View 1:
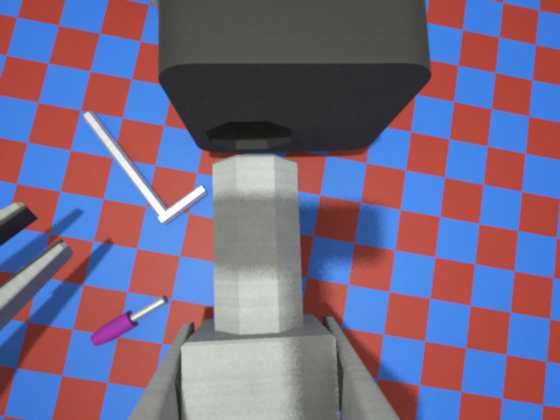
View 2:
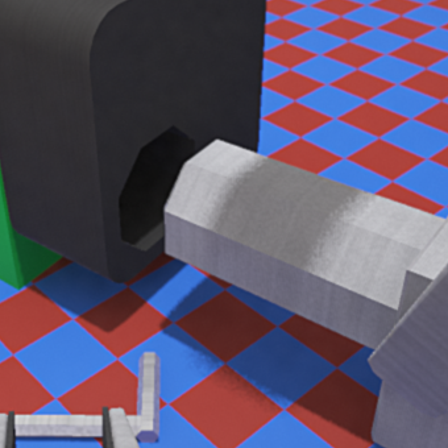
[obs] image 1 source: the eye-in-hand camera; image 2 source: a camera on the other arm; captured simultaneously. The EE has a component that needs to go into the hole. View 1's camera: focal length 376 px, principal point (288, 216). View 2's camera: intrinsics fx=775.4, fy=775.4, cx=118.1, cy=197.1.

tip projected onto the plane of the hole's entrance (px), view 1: (254, 136)
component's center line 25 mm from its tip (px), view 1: (256, 223)
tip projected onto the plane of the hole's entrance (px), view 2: (162, 186)
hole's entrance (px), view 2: (159, 189)

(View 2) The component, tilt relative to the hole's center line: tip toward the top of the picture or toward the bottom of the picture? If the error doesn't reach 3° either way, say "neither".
neither

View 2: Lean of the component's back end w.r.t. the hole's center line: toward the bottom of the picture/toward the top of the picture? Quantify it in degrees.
0°

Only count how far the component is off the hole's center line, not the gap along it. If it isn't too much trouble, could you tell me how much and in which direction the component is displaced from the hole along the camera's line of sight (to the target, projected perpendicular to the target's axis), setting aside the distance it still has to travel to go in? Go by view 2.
1.3 mm away from the camera

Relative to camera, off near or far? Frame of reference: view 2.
Far
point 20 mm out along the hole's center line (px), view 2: (217, 213)

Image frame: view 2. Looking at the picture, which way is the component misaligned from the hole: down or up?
Up
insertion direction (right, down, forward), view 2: [-0.77, -0.33, 0.54]
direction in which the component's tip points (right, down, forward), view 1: [-0.04, -0.99, 0.11]
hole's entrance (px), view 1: (250, 136)
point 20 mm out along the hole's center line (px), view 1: (251, 182)
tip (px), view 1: (255, 164)
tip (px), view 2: (197, 201)
